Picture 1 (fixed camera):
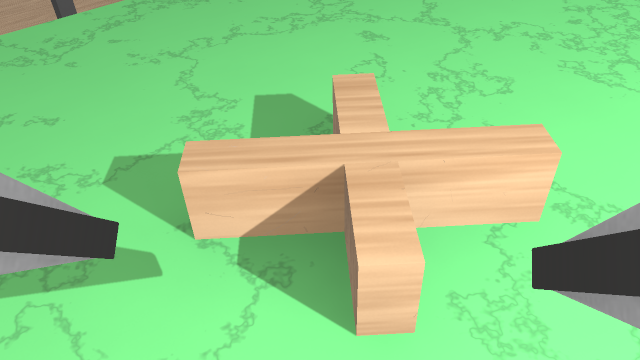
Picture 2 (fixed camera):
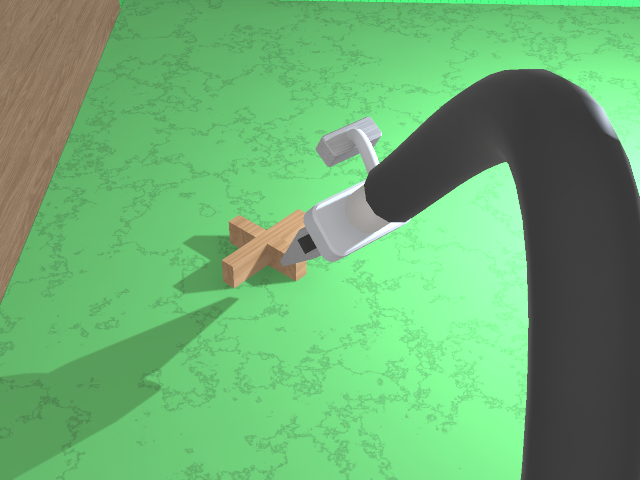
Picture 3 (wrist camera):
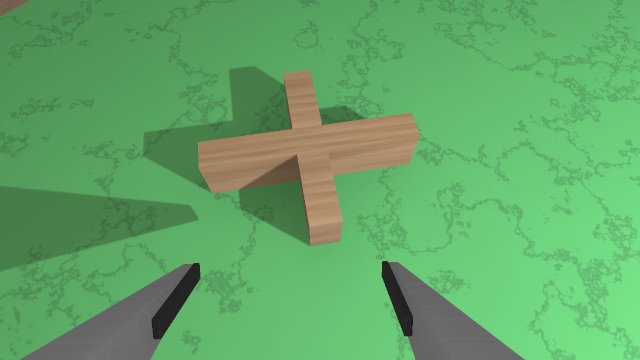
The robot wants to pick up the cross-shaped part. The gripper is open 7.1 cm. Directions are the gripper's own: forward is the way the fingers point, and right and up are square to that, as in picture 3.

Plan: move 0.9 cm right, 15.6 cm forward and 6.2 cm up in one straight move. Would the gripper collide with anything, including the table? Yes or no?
Yes

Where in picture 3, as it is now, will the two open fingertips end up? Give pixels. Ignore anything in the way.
(267, 104) and (361, 103)
